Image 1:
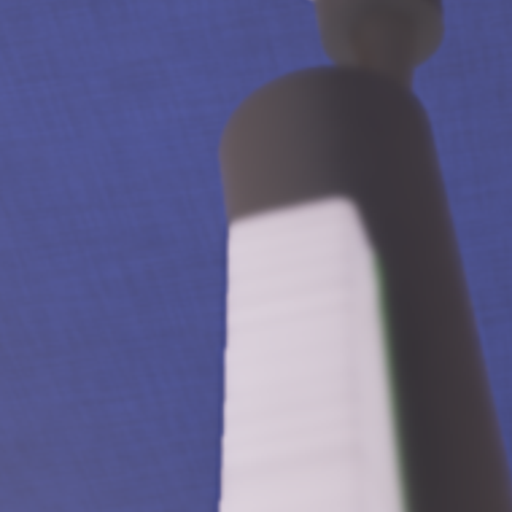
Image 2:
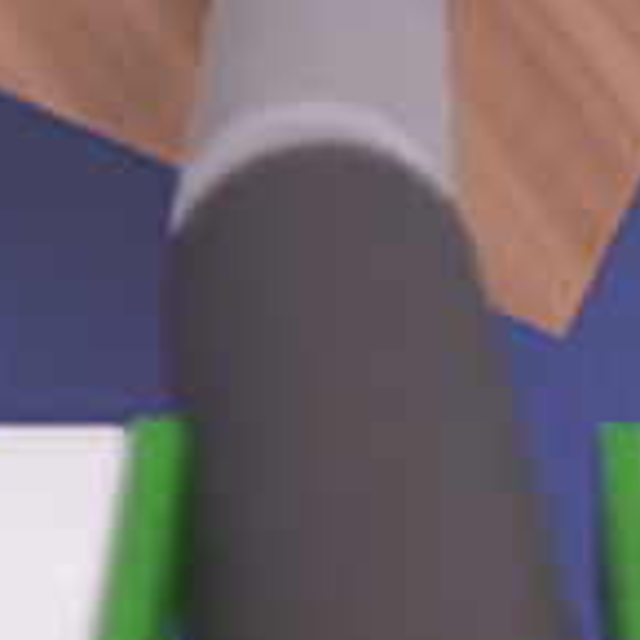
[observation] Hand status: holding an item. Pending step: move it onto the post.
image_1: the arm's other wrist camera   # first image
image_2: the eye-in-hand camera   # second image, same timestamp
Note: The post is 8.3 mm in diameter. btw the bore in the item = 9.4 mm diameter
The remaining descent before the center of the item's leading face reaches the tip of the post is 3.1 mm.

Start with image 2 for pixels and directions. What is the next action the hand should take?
Swing the item's tail end 5.6° left and 3.7° closer to the camera, pivoting on its leading end. Move the item 0.0041 m farther from the camera. Then guide it straight on.
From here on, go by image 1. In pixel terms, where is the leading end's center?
(325, 143)
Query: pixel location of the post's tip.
(390, 96)
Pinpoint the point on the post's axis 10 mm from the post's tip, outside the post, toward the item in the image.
(406, 228)
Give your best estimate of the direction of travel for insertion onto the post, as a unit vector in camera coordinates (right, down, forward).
[-0.09, -0.78, 0.62]
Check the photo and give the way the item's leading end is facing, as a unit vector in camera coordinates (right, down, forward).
[-0.13, -0.71, 0.69]
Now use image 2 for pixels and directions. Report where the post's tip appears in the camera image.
(304, 355)
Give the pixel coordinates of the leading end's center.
(319, 287)
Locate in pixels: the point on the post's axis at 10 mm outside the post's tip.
(296, 459)
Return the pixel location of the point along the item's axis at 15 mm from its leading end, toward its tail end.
(349, 473)
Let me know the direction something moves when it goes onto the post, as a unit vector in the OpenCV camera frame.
[-0.01, -0.19, 0.98]
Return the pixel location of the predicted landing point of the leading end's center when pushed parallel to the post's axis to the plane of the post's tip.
(321, 258)
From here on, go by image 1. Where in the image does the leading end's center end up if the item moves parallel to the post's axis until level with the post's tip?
(321, 103)
